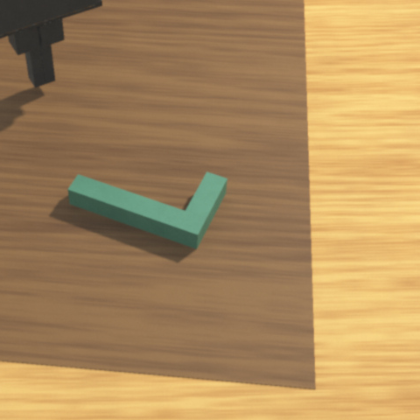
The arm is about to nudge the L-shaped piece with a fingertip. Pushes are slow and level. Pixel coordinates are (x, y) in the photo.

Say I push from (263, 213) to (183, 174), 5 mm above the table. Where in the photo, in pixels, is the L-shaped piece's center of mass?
(156, 208)

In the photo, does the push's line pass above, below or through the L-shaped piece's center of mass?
Above it

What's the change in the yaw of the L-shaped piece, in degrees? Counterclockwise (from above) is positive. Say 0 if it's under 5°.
35
